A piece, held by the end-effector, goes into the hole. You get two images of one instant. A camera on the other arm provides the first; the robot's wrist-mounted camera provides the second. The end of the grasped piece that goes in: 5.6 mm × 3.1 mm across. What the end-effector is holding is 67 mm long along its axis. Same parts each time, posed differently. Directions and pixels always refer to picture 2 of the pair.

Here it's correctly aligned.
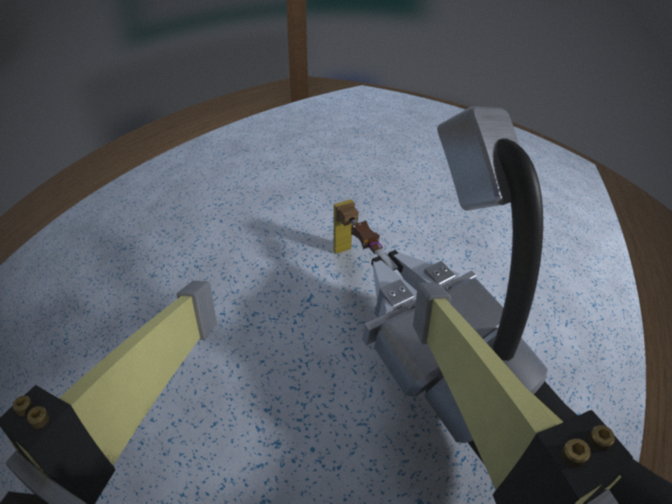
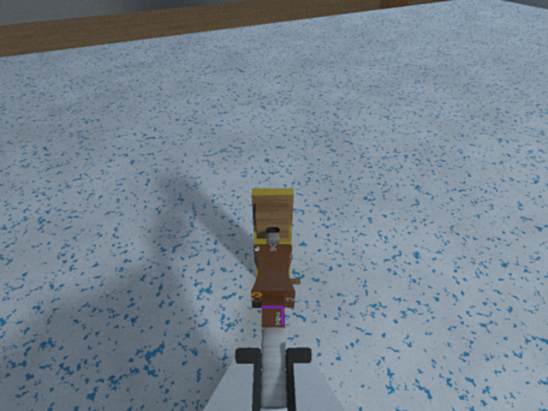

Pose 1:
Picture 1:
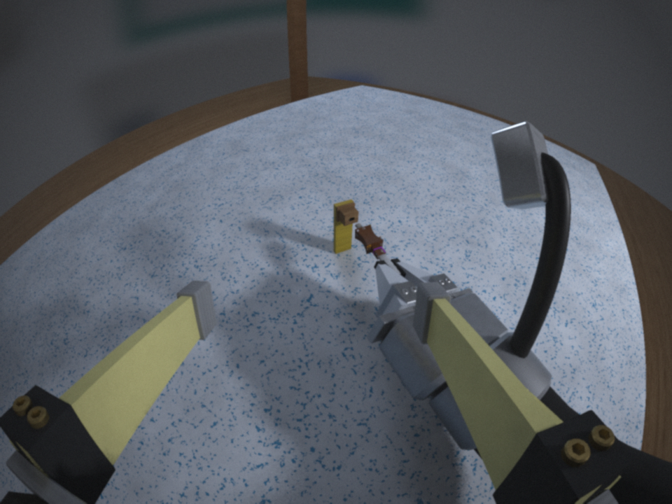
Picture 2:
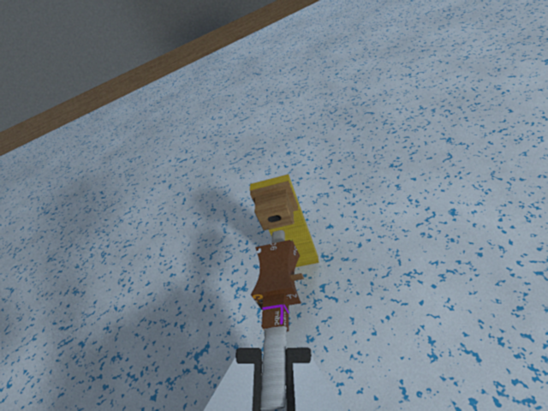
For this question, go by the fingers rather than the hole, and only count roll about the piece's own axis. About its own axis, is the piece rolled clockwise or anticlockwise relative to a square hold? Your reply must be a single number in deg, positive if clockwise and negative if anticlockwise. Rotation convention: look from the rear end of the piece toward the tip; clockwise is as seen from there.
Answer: -19.9

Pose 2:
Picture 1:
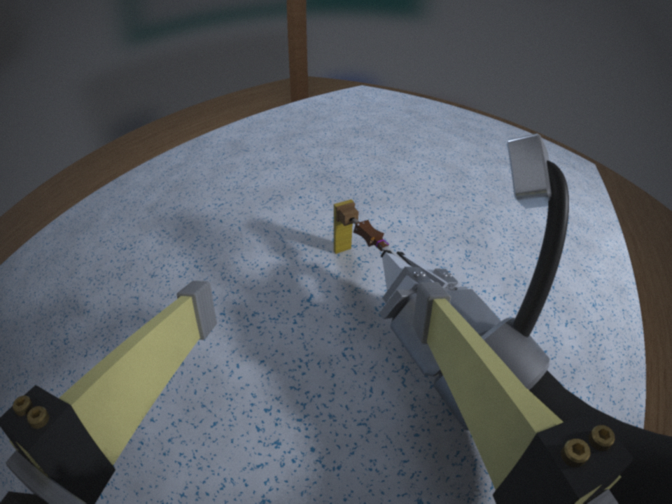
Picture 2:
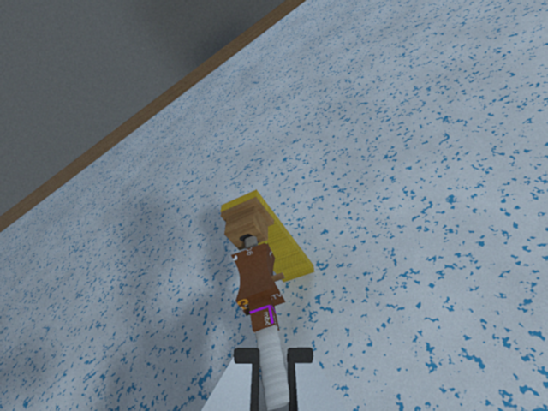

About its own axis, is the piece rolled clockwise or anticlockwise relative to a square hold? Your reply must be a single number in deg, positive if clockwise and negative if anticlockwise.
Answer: -18.0

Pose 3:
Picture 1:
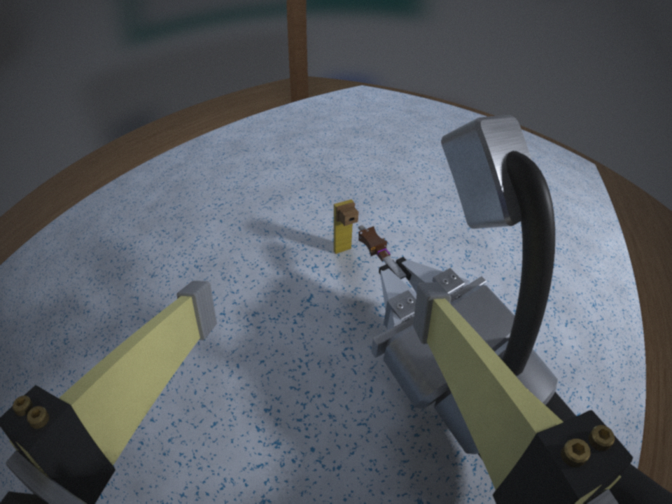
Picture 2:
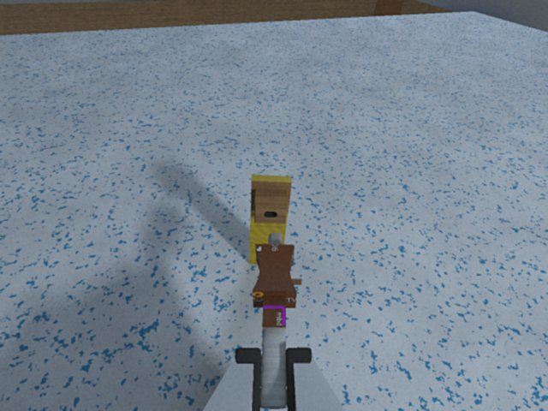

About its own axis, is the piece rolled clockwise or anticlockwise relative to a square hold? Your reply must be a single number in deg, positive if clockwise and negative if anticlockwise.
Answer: 0.0

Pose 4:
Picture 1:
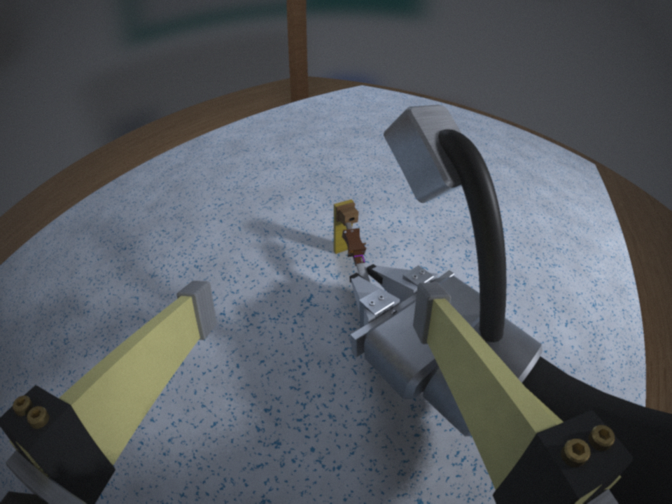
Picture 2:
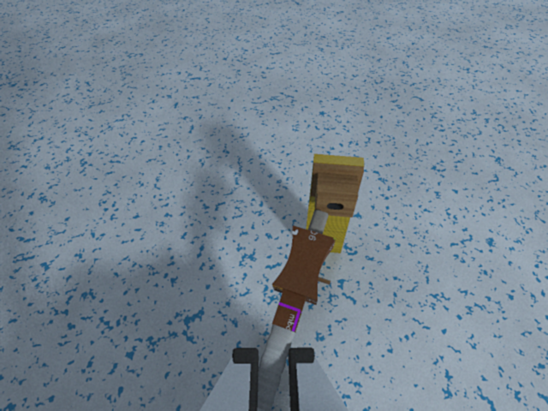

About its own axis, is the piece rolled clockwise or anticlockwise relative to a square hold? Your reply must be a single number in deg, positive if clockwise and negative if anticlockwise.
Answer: -4.5

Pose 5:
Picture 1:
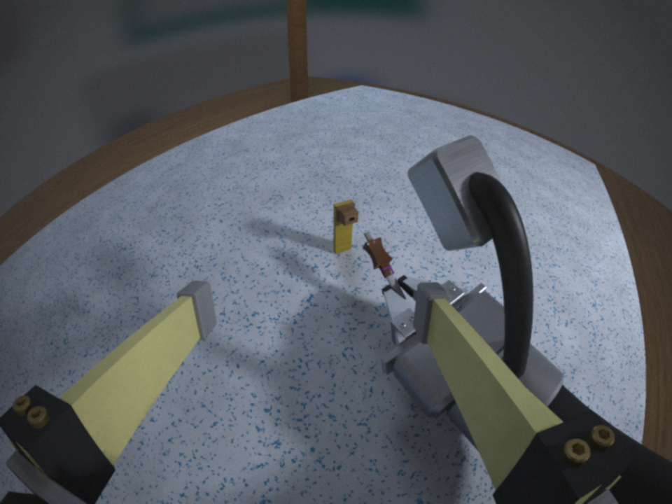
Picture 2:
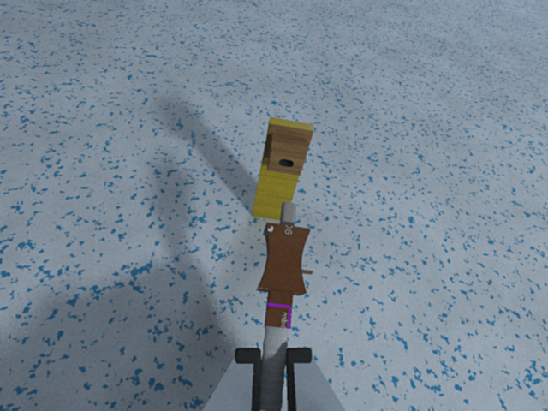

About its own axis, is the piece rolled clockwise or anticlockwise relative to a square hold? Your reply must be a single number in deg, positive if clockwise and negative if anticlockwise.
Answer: 7.6
